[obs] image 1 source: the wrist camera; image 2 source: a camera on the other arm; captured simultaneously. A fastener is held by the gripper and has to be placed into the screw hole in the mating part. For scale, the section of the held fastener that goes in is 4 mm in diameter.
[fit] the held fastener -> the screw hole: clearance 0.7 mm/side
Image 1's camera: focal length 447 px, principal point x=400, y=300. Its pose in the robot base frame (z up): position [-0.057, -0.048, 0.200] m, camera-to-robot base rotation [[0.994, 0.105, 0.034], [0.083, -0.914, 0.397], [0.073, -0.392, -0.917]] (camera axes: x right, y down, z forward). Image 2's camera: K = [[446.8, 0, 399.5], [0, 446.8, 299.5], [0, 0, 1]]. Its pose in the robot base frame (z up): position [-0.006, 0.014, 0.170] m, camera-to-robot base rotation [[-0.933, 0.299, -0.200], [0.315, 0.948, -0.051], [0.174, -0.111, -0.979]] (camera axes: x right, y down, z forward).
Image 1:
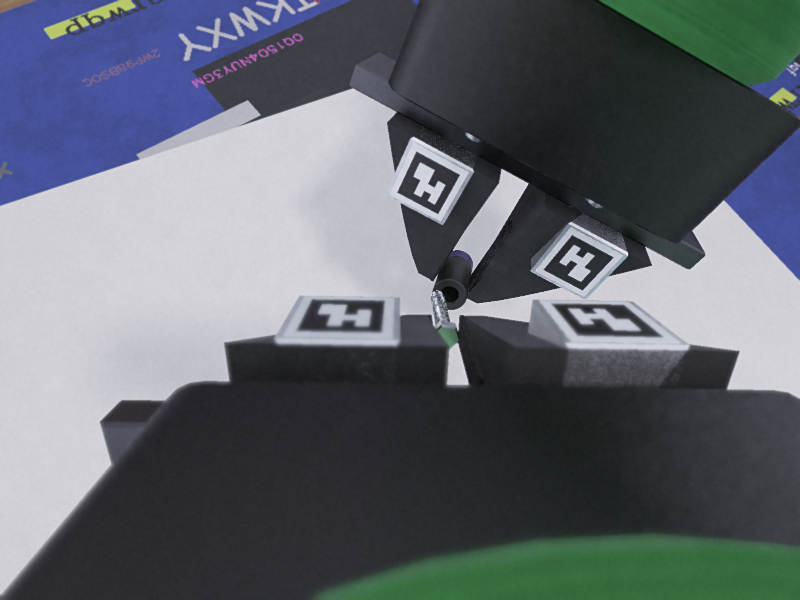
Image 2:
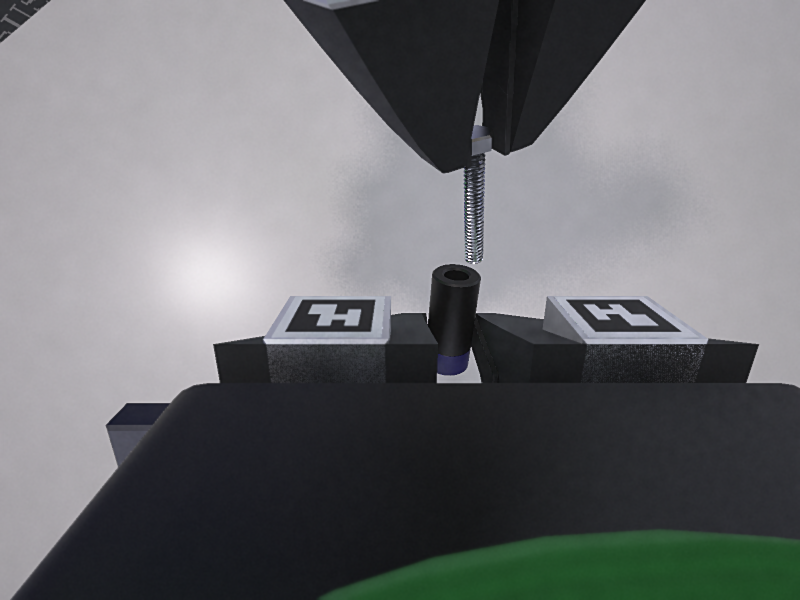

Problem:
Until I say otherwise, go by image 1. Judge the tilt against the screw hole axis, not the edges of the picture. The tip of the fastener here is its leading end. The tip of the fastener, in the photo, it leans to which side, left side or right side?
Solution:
left

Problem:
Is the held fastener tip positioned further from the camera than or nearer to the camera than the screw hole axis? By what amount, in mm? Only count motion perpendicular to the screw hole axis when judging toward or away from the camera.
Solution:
0.5 mm nearer

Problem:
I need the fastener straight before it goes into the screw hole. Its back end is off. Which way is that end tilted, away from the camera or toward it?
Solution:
Toward the camera.

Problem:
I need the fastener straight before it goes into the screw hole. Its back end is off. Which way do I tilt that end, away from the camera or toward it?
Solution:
Away from the camera.

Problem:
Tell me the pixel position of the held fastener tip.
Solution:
x=437, y=296

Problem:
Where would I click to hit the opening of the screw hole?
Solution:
x=449, y=295

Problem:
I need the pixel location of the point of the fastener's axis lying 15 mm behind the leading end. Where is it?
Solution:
x=441, y=317

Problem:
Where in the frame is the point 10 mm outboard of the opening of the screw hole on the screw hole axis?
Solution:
x=444, y=311

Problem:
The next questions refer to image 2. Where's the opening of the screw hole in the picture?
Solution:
x=456, y=273

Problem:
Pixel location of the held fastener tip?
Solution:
x=473, y=258

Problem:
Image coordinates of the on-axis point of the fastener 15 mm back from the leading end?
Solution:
x=474, y=195

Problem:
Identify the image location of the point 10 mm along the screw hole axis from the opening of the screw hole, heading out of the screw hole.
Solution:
x=461, y=230

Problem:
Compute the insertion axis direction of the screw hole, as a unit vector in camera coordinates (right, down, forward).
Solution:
[-0.04, 0.86, 0.50]

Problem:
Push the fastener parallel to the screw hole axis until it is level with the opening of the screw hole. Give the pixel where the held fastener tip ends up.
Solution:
x=471, y=273

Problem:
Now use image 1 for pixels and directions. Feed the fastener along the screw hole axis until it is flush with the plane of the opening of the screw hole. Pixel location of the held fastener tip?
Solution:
x=438, y=291

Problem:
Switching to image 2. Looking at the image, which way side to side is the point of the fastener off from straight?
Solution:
Right

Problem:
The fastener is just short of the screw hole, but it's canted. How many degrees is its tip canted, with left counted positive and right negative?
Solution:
-6°
